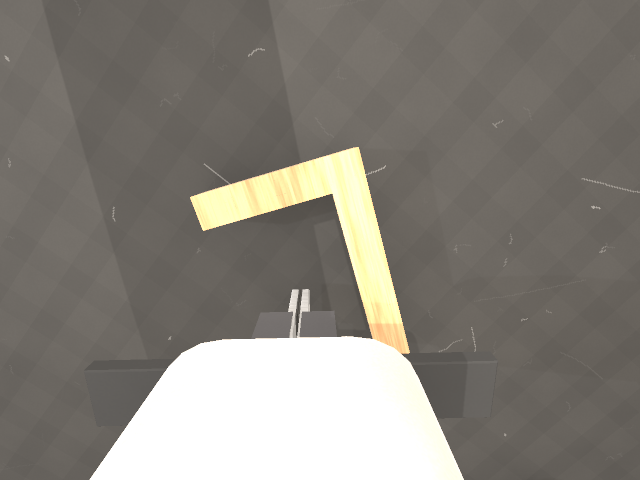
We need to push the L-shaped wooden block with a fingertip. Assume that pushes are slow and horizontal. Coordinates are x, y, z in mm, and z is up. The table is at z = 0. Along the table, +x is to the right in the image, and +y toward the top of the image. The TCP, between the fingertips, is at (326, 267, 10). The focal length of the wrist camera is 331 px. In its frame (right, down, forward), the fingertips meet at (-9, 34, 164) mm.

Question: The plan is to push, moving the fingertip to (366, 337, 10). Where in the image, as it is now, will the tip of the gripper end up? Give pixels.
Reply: (389, 164)

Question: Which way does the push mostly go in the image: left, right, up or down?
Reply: up

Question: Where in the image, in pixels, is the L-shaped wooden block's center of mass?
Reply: (331, 234)

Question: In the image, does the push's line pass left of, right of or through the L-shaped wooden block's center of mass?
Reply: Right of it

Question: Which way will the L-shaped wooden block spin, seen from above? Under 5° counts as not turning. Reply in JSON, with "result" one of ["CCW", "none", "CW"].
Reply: {"result": "CCW"}

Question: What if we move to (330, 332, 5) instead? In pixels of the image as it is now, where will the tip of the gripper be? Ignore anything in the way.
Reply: (307, 174)

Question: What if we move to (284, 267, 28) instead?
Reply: (204, 327)

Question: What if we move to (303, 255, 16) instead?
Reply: (253, 336)

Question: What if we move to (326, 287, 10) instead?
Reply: (300, 271)

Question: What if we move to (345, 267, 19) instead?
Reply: (339, 317)
